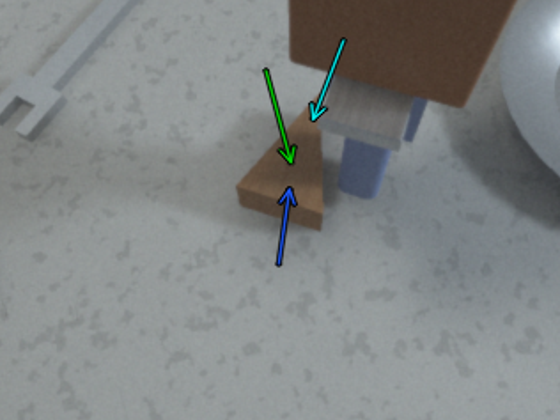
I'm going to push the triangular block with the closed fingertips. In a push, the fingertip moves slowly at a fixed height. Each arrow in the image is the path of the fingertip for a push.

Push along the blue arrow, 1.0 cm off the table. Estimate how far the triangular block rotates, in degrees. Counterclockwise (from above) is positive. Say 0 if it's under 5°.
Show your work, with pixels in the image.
The push goes from (278, 264) to (289, 189).
In the image, it goes mostly up.
The center of mass is at (293, 172).
The push's line passes through the center of mass.
Pushing up, through the center of mass, slides it with almost no turn.
Answer: 0
